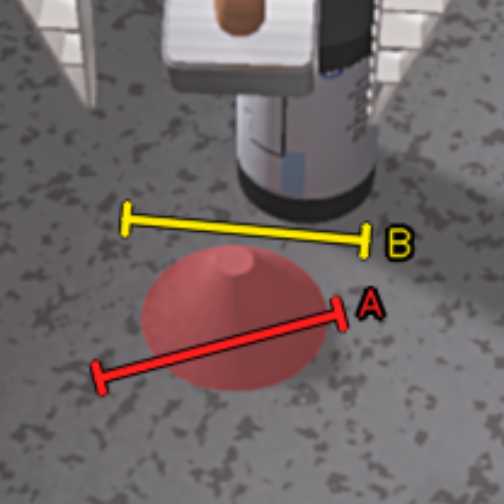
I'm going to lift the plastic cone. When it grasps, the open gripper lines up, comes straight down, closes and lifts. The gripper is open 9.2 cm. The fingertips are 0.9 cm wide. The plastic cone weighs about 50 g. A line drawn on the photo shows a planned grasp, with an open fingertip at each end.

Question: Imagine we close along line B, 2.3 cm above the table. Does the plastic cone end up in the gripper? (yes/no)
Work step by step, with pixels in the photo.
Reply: Open fingertips: (126, 219) and (365, 240)
Way in: clear.
Between the pads: nothing. They close 0.4 cm to the side of it.
Answer: no
